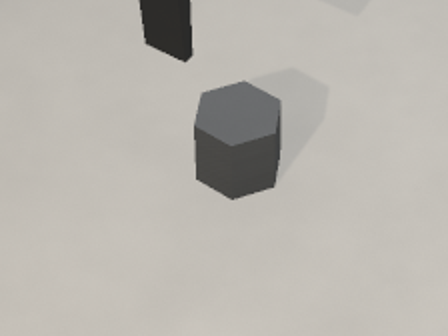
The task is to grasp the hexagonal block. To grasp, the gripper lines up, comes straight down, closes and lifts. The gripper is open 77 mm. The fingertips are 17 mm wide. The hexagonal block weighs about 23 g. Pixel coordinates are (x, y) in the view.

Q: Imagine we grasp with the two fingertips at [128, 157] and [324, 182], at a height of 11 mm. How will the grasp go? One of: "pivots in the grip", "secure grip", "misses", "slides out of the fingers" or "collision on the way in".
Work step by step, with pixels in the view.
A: Way in: clear.
The fingers overlap it by 19 mm from their tips.
Width at the pads: 30 mm
Once gripped, the pads press on it head-on.
Weight: about 23 g
Center of mass: [238, 140], 11 mm horizontally from the middle of where it's gripped
The pads can hold that.
Answer: secure grip
